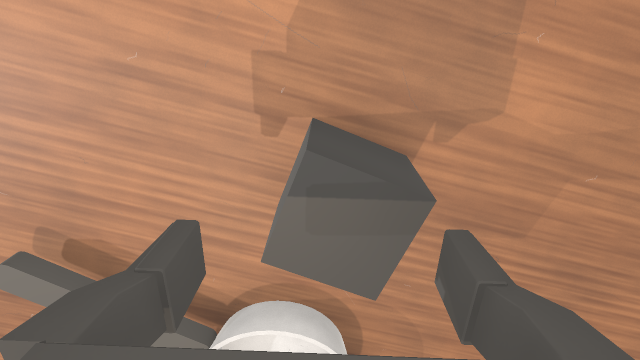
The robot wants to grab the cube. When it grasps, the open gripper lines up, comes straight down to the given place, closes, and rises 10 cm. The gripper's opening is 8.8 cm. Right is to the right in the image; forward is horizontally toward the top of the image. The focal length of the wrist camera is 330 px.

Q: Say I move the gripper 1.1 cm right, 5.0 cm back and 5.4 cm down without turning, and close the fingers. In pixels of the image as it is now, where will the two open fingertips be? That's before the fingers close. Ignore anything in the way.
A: [266, 267] and [417, 273]

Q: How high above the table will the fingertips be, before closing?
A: 3.5 cm

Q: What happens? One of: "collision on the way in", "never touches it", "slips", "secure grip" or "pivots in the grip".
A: slips

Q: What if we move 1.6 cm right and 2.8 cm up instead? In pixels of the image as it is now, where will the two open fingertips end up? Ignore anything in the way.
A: [225, 304] and [525, 316]
